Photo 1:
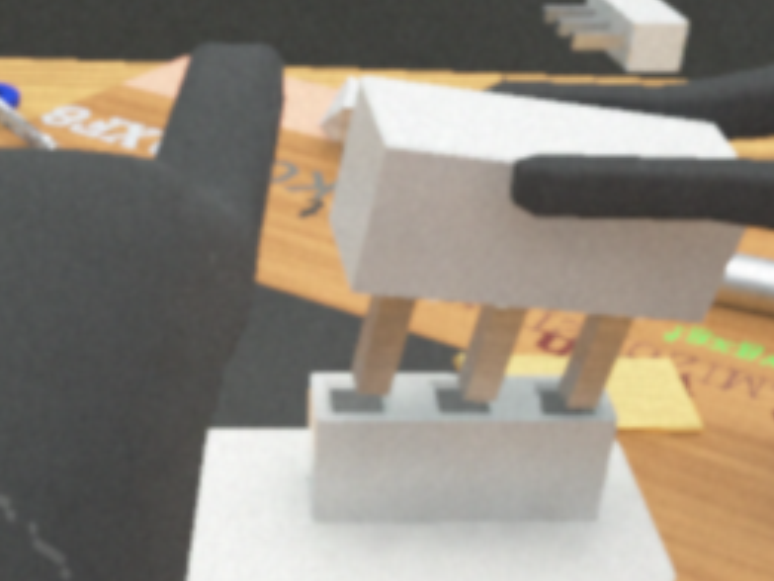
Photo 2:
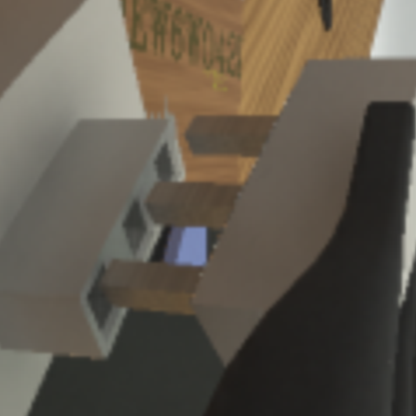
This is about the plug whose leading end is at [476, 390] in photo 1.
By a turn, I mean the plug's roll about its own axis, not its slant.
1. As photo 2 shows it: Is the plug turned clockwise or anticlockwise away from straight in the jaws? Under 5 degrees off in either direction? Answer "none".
anticlockwise
